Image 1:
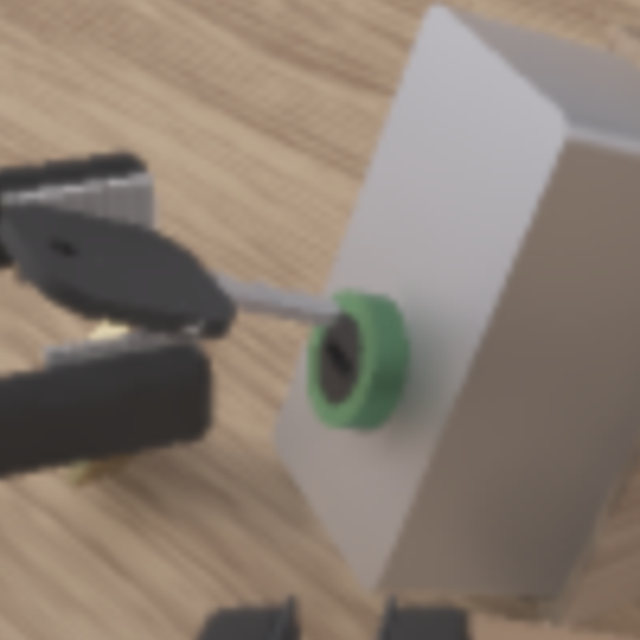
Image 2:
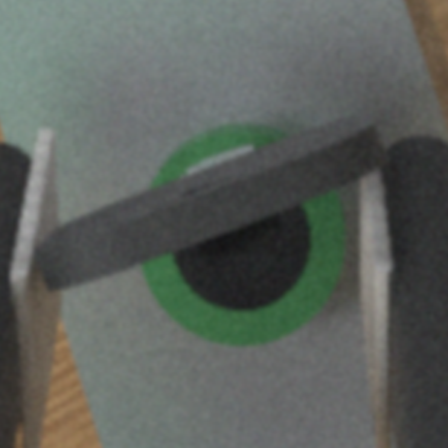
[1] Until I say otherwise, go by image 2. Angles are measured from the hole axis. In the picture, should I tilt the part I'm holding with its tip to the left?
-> No

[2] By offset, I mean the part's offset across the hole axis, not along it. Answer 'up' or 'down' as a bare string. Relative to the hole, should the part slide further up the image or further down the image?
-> down

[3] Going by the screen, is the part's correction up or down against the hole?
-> The correction is down on the screen.

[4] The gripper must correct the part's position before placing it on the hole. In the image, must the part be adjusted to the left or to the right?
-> To the right

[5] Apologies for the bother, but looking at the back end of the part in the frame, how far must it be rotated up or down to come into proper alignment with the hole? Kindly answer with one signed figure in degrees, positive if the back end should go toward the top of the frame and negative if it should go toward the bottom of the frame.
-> -5.4°

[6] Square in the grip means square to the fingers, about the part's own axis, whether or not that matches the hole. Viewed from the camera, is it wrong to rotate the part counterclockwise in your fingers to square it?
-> Yes

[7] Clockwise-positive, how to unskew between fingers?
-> +19.1°

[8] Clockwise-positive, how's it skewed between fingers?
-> -19.1°
